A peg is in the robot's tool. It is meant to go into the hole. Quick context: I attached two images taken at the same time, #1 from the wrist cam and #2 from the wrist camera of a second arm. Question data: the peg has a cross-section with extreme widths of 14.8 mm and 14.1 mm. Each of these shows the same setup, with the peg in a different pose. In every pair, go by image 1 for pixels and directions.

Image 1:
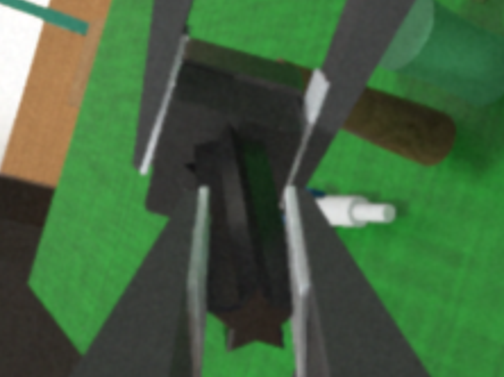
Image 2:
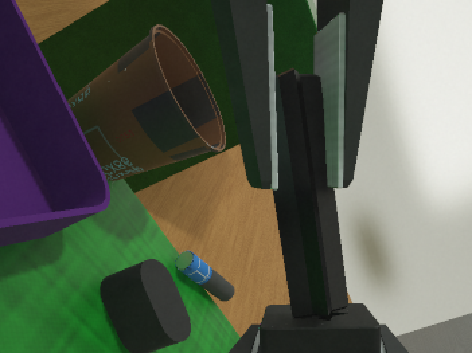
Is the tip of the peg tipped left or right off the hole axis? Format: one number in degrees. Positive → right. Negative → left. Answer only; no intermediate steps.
-7
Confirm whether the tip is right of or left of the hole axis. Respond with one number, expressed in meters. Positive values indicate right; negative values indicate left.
0.001
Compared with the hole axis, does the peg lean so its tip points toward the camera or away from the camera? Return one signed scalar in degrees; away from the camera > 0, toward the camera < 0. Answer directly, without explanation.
-2
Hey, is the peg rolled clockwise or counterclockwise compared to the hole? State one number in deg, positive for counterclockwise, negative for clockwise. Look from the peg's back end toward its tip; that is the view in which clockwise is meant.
-3
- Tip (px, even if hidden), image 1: (228, 152)

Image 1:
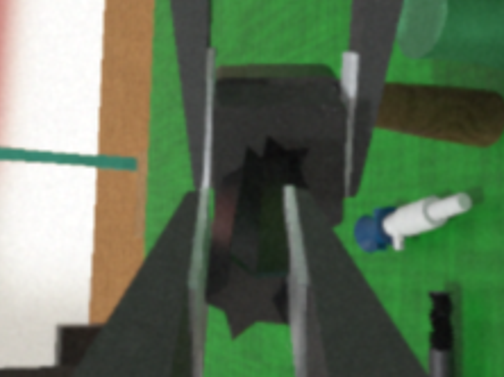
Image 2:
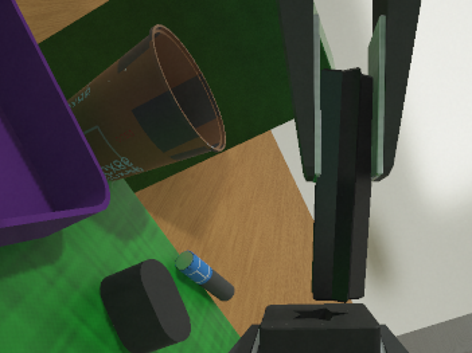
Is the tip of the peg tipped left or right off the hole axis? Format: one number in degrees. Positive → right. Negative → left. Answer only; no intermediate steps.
3
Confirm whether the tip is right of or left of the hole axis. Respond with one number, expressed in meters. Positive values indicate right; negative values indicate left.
-0.005
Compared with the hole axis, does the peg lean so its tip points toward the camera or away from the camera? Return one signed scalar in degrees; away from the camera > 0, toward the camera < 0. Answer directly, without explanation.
0
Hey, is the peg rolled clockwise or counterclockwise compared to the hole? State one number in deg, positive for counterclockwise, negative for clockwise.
0
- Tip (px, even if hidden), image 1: (258, 176)

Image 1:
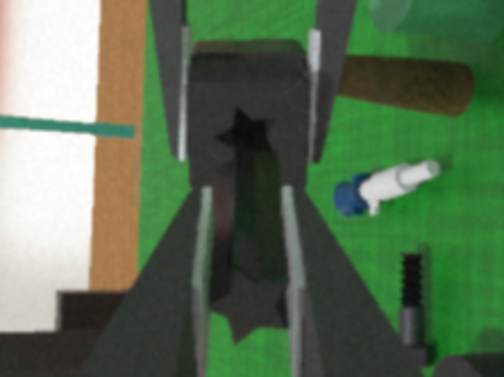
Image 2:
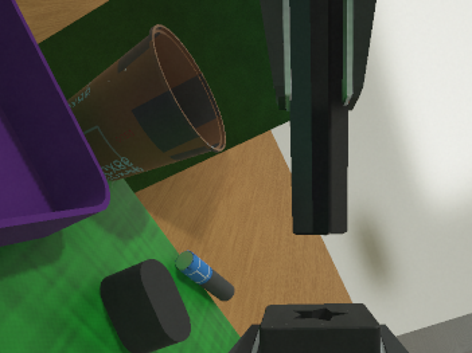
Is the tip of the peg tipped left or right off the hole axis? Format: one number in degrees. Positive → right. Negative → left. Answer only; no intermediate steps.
0
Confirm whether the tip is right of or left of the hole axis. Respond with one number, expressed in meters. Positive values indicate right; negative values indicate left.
0.000
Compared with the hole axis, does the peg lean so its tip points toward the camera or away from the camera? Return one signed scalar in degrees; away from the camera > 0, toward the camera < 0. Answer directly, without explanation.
0
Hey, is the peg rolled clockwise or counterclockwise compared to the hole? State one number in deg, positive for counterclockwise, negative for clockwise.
0
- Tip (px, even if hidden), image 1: (248, 170)

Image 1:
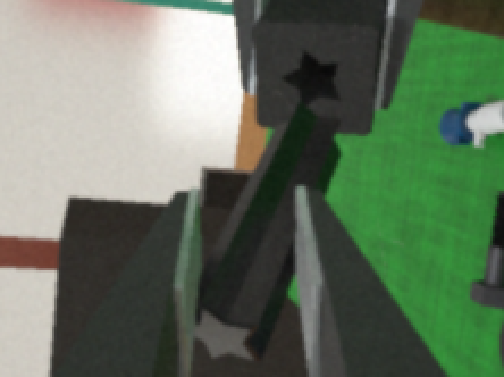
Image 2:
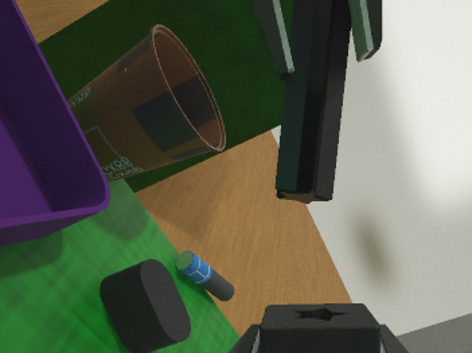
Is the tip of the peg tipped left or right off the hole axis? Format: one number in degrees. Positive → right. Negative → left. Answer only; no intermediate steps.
4
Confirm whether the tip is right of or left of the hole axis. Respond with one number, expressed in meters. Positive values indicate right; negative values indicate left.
0.003
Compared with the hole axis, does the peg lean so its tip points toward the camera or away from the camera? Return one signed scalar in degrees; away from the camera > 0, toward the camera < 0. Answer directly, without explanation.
-12
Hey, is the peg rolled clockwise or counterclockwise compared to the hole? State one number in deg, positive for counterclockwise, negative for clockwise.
0
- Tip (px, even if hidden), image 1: (313, 129)

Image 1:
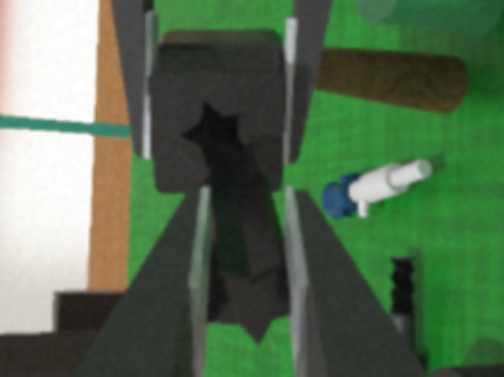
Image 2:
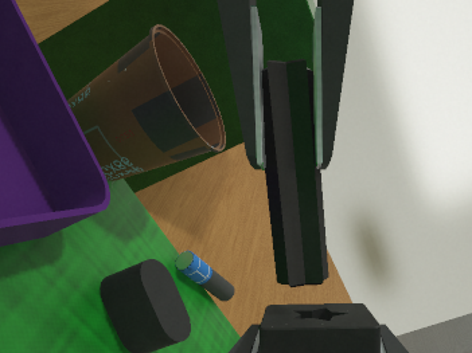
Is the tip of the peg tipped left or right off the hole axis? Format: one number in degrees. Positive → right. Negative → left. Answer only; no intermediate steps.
-4
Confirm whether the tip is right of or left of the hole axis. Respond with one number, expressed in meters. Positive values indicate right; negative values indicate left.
0.004
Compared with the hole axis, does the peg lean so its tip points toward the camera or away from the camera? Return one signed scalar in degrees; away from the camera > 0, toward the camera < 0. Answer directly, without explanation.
1
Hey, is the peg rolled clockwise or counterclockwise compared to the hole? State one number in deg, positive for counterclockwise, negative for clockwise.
23
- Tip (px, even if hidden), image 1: (232, 171)

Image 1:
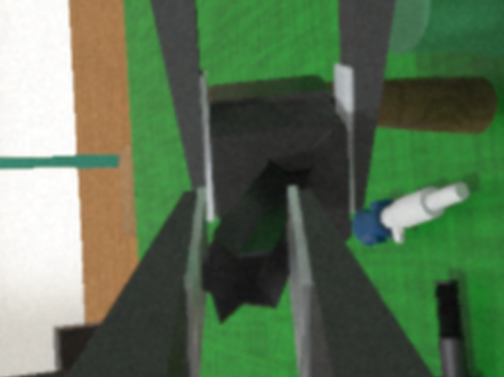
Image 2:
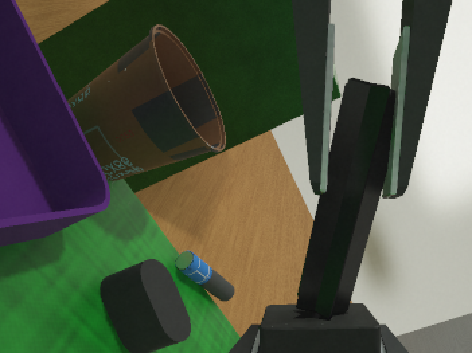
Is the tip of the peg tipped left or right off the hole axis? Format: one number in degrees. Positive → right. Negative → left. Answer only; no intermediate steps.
11
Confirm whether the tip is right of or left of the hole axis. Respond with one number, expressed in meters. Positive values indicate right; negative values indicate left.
0.000
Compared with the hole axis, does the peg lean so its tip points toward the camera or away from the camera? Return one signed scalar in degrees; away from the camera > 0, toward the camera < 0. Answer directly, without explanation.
12
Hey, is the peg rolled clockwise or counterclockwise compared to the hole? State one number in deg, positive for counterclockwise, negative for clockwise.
-1
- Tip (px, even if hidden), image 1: (283, 194)
